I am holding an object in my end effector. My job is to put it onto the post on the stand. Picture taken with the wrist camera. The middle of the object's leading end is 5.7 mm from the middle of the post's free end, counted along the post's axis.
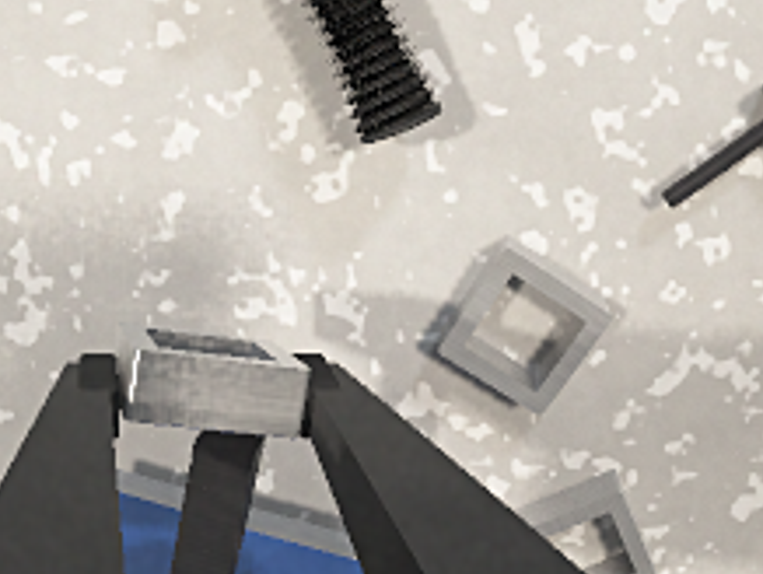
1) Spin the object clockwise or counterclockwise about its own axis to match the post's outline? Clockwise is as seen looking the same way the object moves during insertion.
clockwise
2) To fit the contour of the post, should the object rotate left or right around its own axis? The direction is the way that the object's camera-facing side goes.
left
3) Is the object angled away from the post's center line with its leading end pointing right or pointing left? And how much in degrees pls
right, 1°
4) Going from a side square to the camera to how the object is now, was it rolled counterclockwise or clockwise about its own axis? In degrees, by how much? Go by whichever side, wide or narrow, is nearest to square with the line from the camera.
counterclockwise, 11°
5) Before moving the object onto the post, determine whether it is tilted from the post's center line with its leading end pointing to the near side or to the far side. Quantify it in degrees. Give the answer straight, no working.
near side, 16°
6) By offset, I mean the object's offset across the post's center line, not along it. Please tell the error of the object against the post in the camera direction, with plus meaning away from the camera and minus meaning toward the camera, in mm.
-2 mm
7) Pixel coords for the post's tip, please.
(231, 436)
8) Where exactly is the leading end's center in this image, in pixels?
(198, 409)
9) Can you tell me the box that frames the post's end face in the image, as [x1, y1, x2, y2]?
[193, 415, 267, 459]
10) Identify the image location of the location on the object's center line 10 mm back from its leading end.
(207, 355)
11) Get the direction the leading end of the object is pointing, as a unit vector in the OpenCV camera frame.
[-0.14, 0.98, 0.13]
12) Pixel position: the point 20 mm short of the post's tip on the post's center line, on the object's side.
(250, 339)
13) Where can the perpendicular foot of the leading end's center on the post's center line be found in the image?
(236, 410)
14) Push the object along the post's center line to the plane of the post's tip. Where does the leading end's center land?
(194, 436)
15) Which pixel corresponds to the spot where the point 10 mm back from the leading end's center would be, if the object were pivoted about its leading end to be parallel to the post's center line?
(207, 360)
